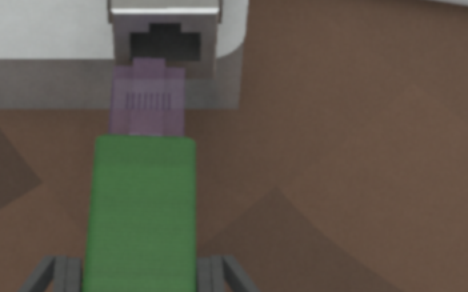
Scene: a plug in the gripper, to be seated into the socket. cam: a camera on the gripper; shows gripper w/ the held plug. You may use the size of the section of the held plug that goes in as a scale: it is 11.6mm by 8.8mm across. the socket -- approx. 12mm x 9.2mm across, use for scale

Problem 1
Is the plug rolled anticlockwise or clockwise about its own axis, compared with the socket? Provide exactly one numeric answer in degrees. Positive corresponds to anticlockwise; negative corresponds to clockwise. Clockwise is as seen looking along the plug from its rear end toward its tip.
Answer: -1
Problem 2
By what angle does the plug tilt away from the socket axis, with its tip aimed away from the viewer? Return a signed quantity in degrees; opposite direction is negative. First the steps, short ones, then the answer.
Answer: If it were straight, the plug would be seen about 48° from end-on
It's seen about 52° from end-on
Its rear end leans 52 - 48 = 4° away from the viewer, so its tip points toward the viewer
Final answer: -4
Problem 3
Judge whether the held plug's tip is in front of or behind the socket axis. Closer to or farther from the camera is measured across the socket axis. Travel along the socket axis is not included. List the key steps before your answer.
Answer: Tip at (148, 78), socket at (164, 46)
Gap along the axis ≈ 4.6 mm
Pushed straight in, it lands at (149, 58)
Its miss has a component of 11.3 px away from the viewer
Scale that way ≈ 4.11 px/mm
Offset = 11.3 / 4.11 = 2.7 mm
Final answer: behind
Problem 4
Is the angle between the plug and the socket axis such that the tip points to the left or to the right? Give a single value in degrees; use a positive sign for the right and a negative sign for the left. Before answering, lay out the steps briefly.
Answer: Tip at (148, 78)
30 mm back along its center line: (141, 245)
If it were straight, that would be at (146, 237)
The difference has a component of 5.0 px to the left
At about 7.04 px/mm, that's 5.0 / 7.04 = 0.7 mm
Its rear end leans asin(0.7 / 30) = 1° that way, so its tip points to the right
Final answer: 1
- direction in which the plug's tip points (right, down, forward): [0.04, -0.72, 0.69]
